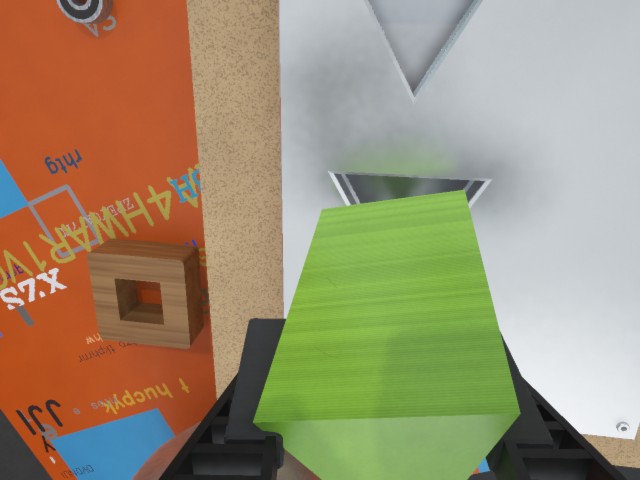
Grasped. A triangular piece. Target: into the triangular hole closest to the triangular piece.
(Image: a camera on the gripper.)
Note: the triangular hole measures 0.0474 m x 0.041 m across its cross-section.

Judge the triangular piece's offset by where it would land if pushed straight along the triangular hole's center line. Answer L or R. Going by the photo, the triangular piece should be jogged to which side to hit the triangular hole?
R
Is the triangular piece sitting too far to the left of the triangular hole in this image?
Yes
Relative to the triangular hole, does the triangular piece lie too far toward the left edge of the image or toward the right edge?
It lies too far toward the left edge.
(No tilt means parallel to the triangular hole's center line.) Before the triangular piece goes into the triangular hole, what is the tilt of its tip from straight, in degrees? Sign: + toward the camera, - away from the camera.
+9°
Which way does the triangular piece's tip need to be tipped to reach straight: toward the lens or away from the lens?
Away from the lens, by 9°.
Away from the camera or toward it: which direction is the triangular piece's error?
Away from the camera.
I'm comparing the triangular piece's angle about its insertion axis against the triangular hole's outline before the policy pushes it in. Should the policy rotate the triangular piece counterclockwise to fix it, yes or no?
No.
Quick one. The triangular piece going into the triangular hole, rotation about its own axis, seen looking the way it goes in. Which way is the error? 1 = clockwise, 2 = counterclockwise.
2
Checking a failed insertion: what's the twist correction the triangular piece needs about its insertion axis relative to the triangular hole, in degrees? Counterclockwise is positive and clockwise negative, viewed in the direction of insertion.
-12°
